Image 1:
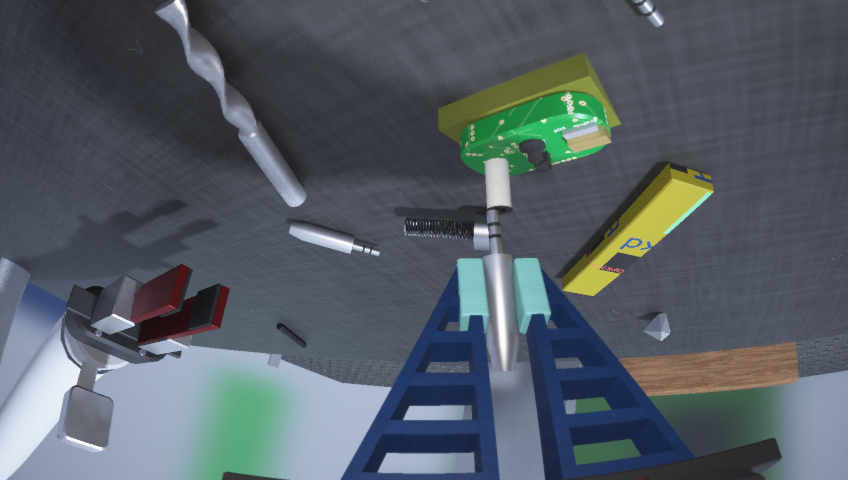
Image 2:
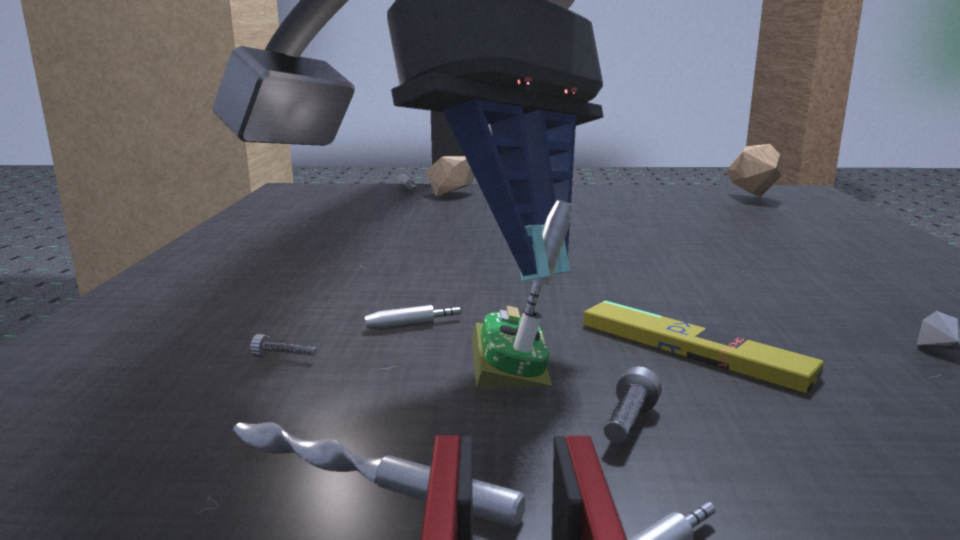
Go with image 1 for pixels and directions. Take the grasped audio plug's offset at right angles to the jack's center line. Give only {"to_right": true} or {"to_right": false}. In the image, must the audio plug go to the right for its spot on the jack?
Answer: {"to_right": true}
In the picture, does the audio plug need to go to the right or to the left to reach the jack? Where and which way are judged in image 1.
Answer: It needs to go to the right.
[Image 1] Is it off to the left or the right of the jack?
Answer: left
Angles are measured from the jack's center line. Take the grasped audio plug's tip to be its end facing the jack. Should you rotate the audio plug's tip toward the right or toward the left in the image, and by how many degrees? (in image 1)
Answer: Toward the right, 2°
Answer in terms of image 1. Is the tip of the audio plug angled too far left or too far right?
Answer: Too far left
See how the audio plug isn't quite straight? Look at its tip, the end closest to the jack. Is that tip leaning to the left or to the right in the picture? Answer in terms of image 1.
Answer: Left
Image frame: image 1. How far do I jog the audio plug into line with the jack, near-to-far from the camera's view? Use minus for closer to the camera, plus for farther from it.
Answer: +1.1 mm
